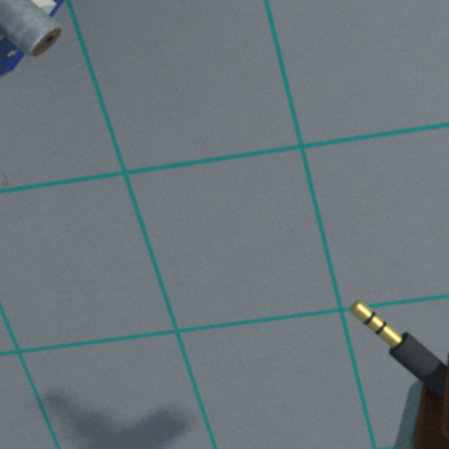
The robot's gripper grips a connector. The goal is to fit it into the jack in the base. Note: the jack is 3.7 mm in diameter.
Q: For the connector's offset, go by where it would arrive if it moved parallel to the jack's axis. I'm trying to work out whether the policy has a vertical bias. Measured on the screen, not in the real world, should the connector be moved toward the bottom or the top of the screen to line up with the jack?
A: Top
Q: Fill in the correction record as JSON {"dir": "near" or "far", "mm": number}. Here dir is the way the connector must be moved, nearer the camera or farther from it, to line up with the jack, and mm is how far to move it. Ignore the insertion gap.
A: {"dir": "far", "mm": 4}
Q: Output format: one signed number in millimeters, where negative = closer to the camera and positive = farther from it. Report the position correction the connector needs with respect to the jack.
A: 4
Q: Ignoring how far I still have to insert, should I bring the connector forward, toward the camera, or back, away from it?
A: I should bring it back.
